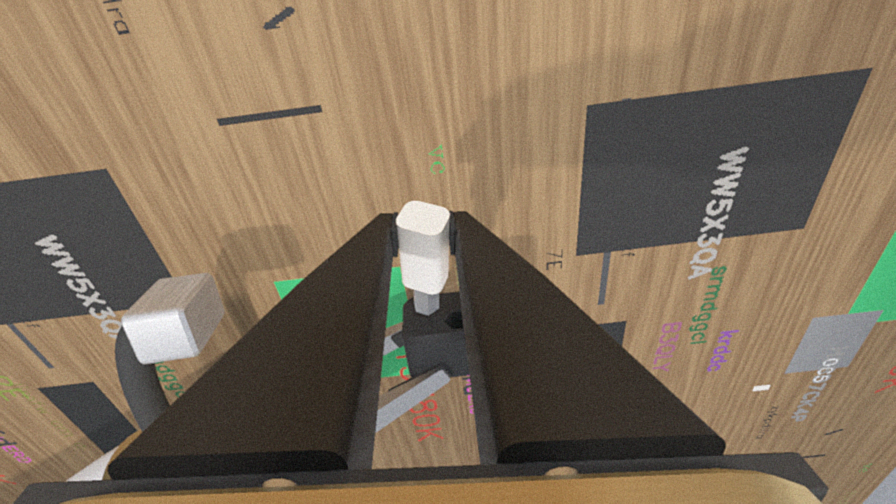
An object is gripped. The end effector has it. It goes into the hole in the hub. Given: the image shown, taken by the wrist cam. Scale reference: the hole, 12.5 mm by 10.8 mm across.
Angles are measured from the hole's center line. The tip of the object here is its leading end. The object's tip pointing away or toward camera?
away
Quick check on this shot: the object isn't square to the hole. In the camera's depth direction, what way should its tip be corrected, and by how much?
Toward the camera, 18°
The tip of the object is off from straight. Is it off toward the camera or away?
away
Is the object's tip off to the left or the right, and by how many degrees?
The left, 4°
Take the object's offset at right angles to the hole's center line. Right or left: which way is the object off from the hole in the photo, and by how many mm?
Left, 12.4 mm
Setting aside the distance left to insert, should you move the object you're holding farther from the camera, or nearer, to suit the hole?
Nearer
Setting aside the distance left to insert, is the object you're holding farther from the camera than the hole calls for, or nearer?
Farther
